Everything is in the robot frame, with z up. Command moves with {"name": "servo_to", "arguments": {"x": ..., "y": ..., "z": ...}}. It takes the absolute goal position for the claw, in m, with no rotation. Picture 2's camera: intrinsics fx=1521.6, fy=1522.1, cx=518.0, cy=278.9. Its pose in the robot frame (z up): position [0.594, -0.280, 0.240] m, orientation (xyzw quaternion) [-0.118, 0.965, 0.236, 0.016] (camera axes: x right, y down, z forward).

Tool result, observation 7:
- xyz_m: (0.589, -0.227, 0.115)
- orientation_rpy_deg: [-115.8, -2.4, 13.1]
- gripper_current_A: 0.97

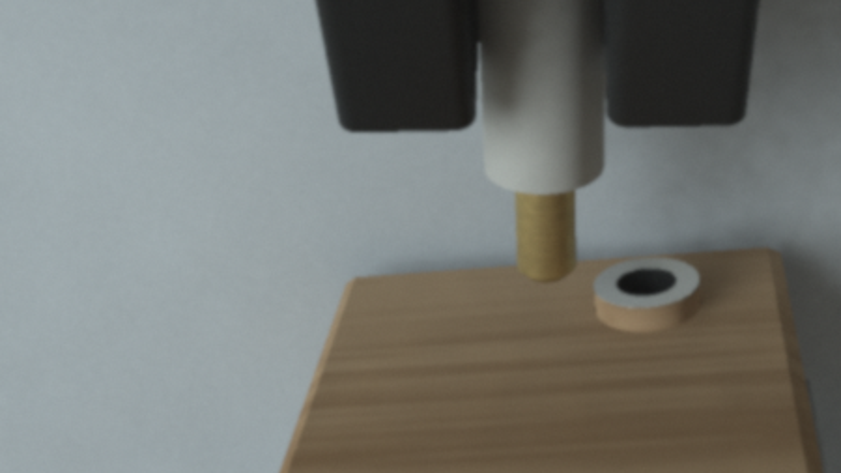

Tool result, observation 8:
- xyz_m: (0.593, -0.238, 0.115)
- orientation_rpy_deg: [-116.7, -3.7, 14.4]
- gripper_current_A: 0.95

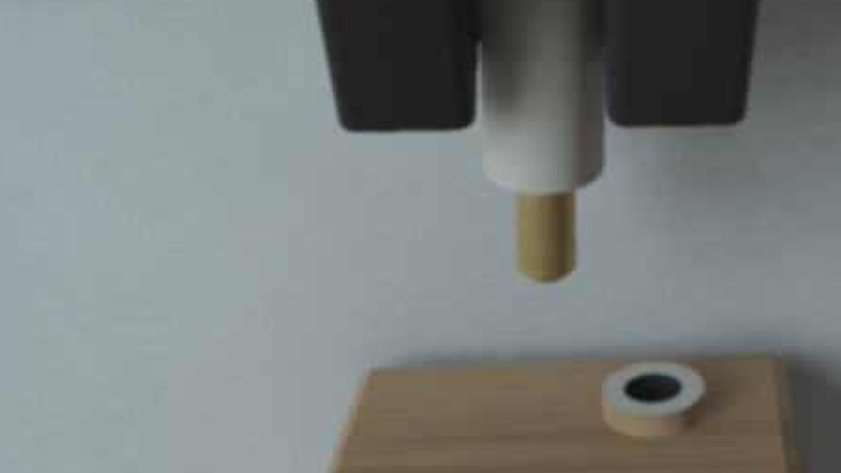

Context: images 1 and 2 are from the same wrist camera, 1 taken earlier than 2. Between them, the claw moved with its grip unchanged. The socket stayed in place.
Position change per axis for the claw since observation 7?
(0.004, -0.011, 0.000)
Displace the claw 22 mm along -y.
{"name": "servo_to", "arguments": {"x": 0.593, "y": -0.260, "z": 0.115}}
